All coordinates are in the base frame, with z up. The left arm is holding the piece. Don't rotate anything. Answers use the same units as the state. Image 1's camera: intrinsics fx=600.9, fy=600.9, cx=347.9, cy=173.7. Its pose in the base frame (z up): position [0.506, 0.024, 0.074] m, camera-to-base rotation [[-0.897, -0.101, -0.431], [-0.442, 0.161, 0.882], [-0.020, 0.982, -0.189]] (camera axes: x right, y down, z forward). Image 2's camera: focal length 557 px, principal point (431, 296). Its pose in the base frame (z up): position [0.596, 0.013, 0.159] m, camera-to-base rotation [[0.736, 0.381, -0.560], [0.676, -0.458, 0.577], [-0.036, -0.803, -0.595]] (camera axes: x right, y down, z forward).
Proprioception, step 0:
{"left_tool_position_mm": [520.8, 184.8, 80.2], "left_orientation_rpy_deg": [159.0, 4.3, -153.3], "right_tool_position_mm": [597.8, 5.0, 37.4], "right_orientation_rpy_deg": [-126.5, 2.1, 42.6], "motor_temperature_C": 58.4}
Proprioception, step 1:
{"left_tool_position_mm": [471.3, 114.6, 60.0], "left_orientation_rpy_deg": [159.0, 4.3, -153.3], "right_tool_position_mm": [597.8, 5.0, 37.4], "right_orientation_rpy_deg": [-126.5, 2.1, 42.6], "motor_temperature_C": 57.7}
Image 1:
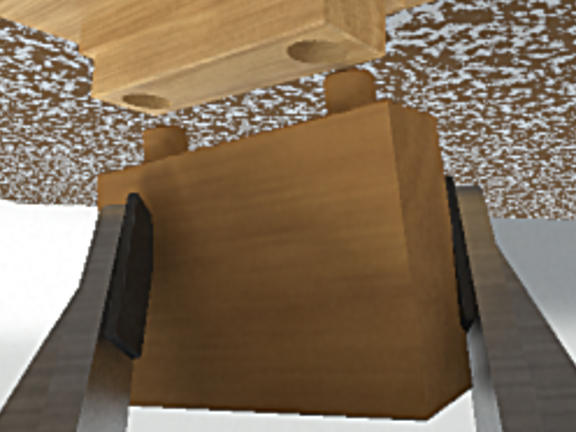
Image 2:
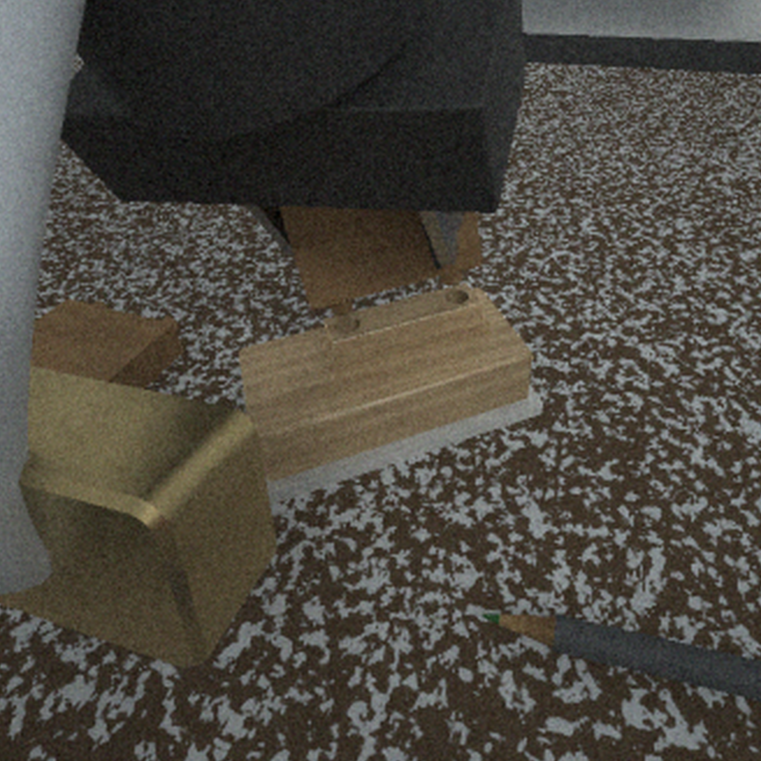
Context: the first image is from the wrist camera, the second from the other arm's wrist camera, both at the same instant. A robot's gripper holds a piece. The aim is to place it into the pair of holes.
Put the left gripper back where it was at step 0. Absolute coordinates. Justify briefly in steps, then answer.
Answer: Now at [471.3, 114.6, 60.0]
Move by [49.5, 70.2, 20.2]
x: 471.3 + 49.5 = 520.8
y: 114.6 + 70.2 = 184.8
z: 60.0 + 20.2 = 80.2
So: [520.8, 184.8, 80.2]
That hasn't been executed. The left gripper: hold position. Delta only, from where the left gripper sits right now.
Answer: [0.0, 0.0, 0.0]
